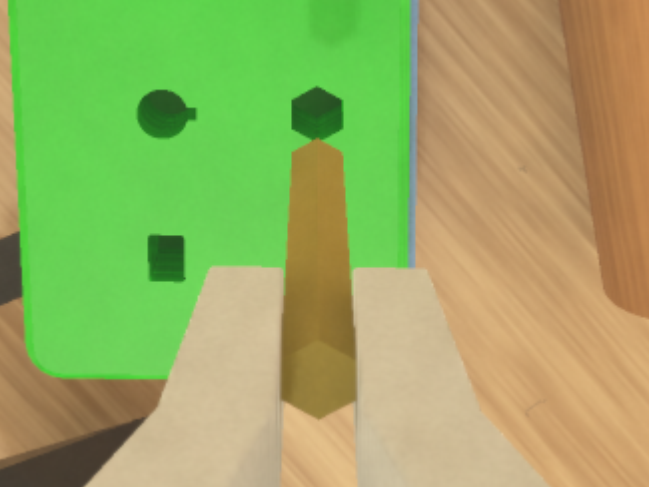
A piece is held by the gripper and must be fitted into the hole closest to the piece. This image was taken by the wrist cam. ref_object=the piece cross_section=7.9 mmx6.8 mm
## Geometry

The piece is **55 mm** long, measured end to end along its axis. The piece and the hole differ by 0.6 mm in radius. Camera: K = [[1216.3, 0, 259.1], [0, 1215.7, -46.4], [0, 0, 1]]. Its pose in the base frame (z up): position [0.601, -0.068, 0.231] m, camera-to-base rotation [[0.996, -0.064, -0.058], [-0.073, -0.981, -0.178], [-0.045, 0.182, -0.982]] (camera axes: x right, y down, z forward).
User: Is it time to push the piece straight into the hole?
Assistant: Yes. It's lined up and straight, so push it straight in.
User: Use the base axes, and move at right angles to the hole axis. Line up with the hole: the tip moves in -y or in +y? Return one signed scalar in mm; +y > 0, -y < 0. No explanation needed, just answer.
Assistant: 0.0
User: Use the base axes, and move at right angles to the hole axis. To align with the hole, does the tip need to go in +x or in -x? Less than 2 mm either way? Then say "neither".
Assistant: neither
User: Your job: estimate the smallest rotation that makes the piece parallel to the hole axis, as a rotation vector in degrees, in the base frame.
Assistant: [0, 0, 0]
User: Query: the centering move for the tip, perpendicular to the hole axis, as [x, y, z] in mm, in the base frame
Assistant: [0.0, 0.0, 0.0]
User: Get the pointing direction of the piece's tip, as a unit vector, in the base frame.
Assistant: [0.00, 0.00, -1.00]
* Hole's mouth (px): (317, 114)
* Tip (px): (317, 166)
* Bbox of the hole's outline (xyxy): [291, 87, 343, 141]
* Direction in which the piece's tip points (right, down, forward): [0.05, -0.18, 0.98]
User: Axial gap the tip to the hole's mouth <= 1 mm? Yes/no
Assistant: No
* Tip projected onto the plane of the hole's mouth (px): (317, 114)
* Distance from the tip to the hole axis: 0.0 mm
